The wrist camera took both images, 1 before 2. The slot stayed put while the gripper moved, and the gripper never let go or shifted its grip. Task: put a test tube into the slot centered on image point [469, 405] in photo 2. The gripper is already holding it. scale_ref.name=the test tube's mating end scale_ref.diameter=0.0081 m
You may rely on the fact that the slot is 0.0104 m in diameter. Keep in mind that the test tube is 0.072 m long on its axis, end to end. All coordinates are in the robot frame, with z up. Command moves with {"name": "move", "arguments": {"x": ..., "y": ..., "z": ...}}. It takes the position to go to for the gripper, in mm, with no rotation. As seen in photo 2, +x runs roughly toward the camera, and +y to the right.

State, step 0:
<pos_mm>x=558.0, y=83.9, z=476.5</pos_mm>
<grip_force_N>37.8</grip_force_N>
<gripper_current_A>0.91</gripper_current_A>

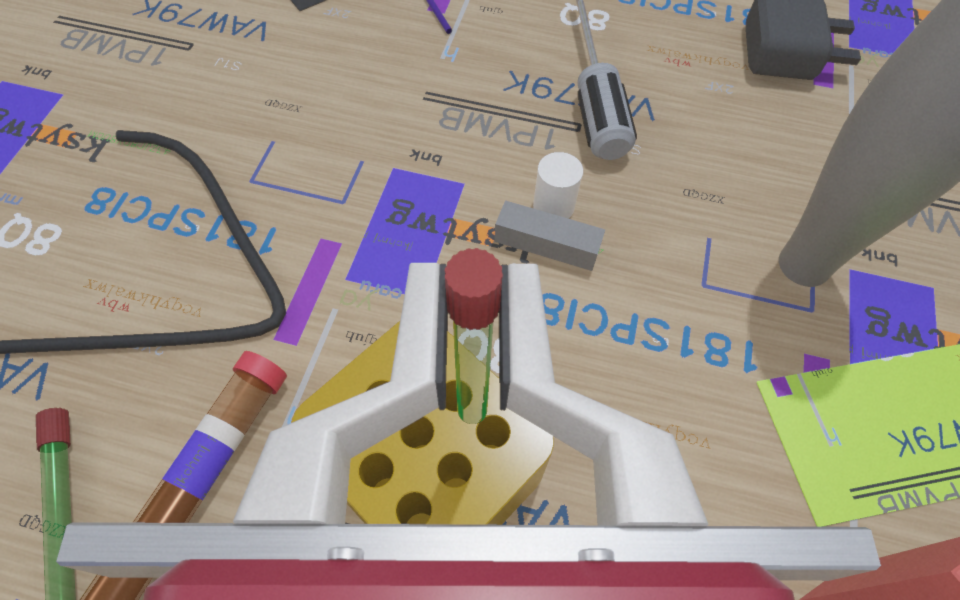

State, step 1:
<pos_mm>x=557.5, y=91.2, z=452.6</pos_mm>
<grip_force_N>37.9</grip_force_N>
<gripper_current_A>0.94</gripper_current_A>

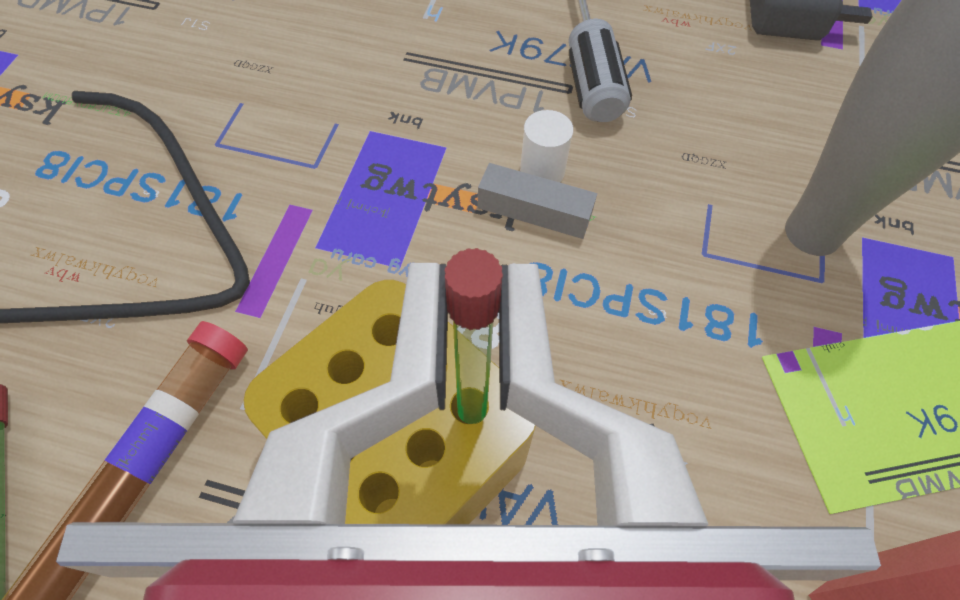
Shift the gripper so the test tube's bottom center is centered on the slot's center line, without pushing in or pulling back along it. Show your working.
Now at x=557.5, y=91.2, z=452.6
Move by x=-3.0, y=-0.9, z=0.0
x: 557.5 - 3.0 = 554.5
y: 91.2 - 0.9 = 90.3
z: 452.6 + 0.0 = 452.6
=> {"name": "move", "arguments": {"x": 554.5, "y": 90.3, "z": 452.6}}
